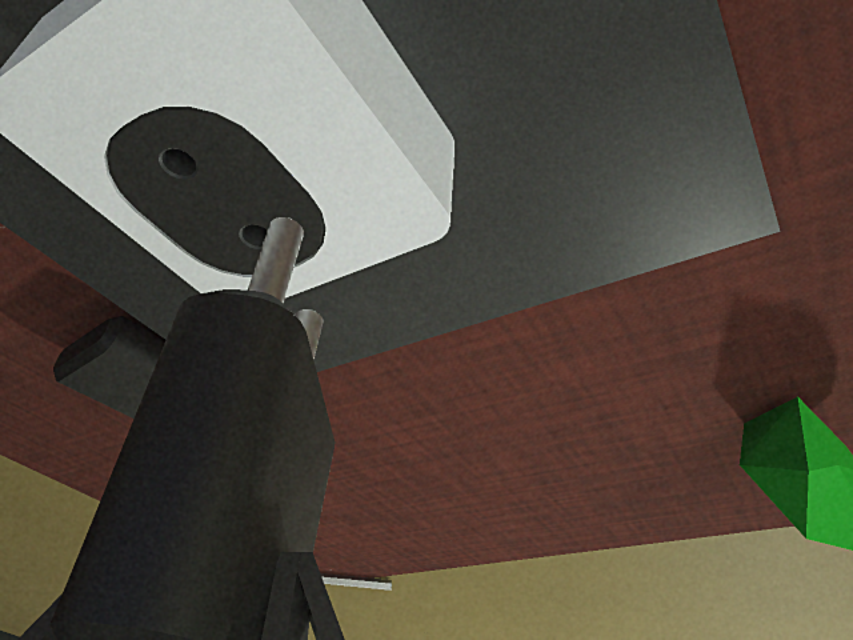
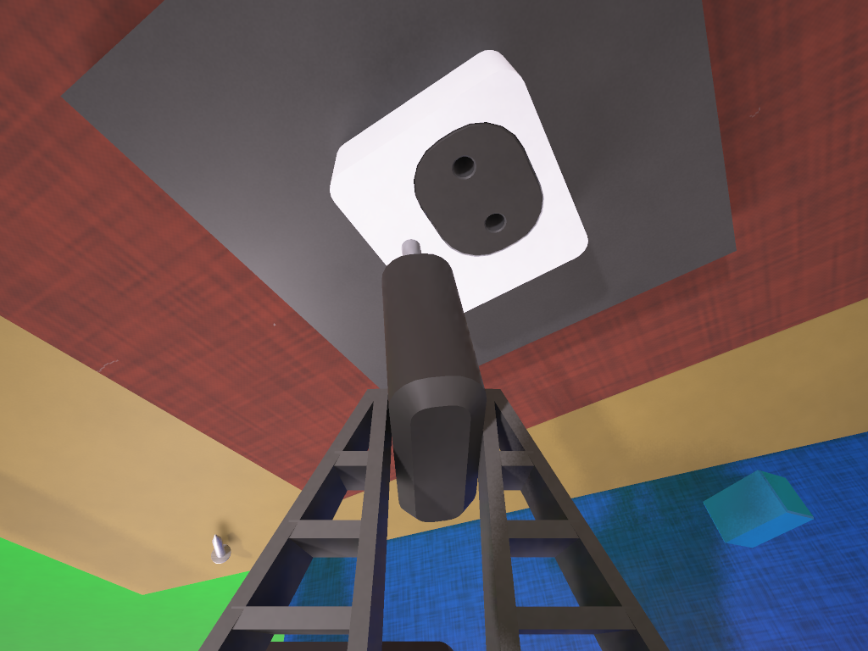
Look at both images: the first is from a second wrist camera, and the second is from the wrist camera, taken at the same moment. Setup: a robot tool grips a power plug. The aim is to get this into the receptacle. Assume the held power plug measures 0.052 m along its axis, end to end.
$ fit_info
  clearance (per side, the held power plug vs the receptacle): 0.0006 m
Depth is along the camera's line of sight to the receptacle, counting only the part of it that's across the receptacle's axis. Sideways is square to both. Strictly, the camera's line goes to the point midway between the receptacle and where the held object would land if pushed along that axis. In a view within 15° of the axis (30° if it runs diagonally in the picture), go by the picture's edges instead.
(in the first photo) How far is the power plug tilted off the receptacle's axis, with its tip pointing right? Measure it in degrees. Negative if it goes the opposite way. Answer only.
2

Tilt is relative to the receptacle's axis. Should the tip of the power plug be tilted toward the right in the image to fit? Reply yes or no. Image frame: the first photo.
no

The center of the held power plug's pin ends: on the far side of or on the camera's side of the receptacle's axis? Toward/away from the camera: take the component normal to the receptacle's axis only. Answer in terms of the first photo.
camera's side

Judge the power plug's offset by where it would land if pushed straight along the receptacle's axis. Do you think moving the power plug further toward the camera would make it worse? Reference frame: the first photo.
Yes

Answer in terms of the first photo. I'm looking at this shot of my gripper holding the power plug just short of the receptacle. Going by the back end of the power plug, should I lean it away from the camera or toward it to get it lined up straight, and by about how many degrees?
Toward the camera, 2°

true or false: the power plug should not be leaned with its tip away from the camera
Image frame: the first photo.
false

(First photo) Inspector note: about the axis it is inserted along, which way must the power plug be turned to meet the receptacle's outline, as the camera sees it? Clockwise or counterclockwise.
counterclockwise

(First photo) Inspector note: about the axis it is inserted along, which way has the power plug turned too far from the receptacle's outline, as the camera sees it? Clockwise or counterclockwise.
clockwise
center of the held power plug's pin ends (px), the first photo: [299, 275]
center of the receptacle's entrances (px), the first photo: [219, 202]
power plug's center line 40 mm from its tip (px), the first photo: [215, 568]
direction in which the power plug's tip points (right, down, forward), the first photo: [0.11, -0.80, 0.59]
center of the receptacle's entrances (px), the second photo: [480, 196]
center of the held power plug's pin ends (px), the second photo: [412, 280]
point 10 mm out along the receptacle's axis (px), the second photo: [486, 214]
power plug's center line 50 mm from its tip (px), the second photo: [438, 459]
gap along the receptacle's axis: 24.1 mm
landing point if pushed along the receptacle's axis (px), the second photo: [408, 230]
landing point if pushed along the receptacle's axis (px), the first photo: [326, 163]
